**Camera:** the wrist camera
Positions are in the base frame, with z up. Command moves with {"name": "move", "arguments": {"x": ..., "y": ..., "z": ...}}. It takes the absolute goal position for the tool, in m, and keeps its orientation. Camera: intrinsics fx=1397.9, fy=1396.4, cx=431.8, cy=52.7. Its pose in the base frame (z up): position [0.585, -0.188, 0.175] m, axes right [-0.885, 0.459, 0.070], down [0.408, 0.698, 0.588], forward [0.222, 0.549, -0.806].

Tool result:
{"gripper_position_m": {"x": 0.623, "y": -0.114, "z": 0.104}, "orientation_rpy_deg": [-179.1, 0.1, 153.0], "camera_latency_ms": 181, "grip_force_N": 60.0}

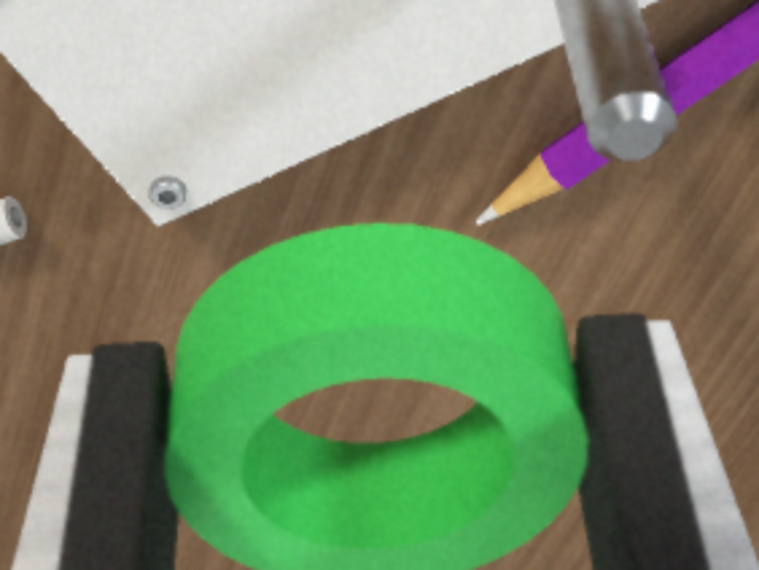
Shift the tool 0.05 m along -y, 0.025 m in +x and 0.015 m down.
{"name": "move", "arguments": {"x": 0.648, "y": -0.164, "z": 0.089}}
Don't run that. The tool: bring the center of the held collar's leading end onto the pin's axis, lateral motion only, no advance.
{"name": "move", "arguments": {"x": 0.600, "y": -0.105, "z": 0.104}}
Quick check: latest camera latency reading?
181 ms
